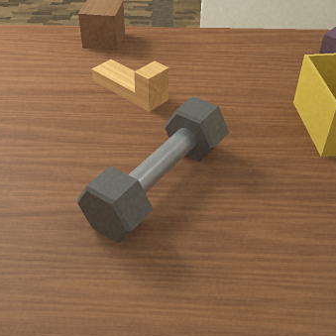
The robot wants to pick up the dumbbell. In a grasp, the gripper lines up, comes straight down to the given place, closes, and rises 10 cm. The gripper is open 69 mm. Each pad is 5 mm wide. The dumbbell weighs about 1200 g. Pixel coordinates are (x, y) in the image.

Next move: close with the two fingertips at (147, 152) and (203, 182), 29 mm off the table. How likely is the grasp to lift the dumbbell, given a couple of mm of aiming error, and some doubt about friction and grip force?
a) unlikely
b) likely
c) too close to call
c
